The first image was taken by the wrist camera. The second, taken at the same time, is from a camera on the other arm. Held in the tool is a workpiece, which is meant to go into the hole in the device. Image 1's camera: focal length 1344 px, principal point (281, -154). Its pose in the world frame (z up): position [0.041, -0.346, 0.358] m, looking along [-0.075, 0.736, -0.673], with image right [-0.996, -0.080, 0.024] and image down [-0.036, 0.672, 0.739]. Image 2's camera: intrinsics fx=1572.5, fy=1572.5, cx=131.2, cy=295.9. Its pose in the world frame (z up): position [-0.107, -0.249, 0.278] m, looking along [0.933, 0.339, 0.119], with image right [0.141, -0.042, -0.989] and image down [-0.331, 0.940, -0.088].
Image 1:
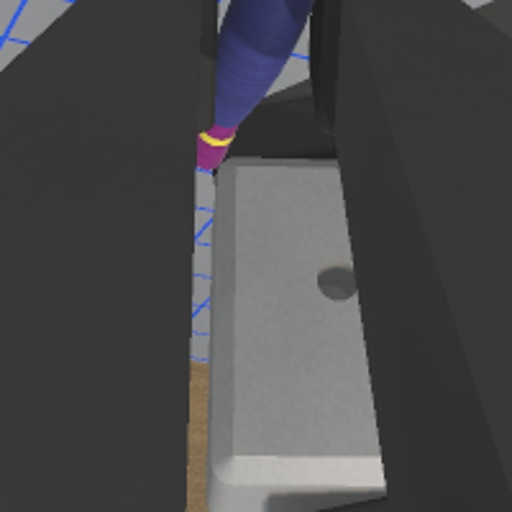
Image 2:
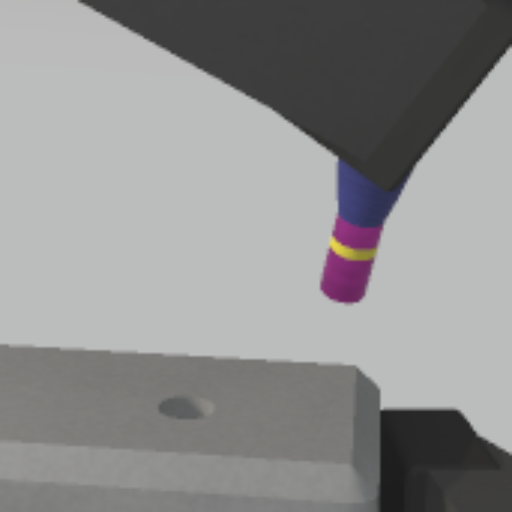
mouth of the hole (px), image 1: (337, 280)
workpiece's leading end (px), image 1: (205, 155)
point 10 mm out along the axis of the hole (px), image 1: (347, 245)
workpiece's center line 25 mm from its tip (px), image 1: (264, 21)
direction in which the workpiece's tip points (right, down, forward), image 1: [-0.30, 0.74, 0.61]
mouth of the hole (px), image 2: (186, 407)
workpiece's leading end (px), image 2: (342, 290)
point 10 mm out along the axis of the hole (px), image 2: (187, 300)
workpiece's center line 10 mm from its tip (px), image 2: (365, 201)
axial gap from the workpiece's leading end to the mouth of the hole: 5.9 mm
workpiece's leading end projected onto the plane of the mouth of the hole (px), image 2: (339, 348)
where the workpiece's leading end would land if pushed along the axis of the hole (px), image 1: (203, 177)

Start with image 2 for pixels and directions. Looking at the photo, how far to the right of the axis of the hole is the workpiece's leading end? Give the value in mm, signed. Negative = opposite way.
13.9

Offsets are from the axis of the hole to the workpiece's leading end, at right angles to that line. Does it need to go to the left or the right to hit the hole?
left

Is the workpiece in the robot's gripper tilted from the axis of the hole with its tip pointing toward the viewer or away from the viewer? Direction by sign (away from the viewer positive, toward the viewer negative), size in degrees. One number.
13.6

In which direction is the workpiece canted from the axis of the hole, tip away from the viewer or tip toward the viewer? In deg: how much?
away, 13.6°

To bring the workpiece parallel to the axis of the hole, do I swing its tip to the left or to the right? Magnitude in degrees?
right, 9.0°

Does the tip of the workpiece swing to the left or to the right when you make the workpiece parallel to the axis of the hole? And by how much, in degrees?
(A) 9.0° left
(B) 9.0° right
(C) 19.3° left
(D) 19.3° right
B

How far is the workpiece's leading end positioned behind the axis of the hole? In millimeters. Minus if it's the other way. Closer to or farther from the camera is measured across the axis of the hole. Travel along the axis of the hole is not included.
15.8

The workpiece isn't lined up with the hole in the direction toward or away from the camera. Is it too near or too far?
Too far

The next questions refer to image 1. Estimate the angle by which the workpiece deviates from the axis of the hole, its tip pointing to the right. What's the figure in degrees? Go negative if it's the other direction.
-11.0

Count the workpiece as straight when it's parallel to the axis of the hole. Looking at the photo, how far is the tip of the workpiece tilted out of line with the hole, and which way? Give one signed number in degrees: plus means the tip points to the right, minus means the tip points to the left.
-11.0°
